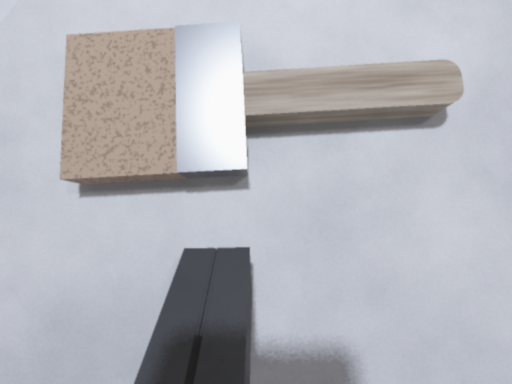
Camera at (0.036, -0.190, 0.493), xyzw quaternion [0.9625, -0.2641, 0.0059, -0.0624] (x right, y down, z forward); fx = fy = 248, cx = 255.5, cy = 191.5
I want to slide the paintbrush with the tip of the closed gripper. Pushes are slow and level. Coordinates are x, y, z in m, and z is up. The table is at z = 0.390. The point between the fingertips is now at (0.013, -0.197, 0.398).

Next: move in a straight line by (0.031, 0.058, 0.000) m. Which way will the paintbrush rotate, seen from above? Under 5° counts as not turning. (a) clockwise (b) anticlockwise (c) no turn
c
